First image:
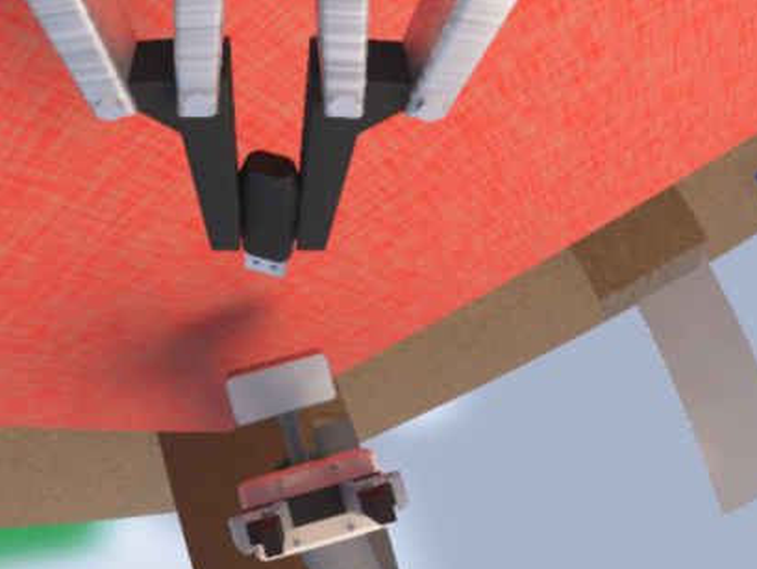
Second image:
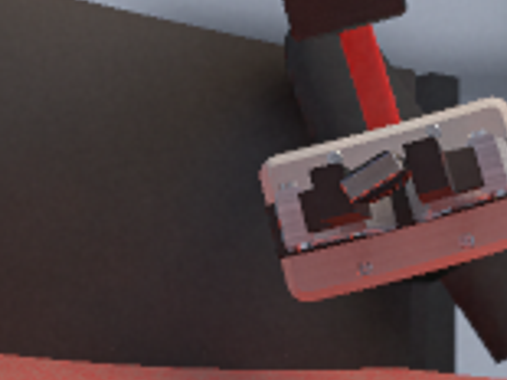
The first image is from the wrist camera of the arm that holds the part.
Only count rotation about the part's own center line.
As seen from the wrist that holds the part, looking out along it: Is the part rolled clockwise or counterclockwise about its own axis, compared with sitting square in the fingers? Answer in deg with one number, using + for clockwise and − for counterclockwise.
17
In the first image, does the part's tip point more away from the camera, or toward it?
Away
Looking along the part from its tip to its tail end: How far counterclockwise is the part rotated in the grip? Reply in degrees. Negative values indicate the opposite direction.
17
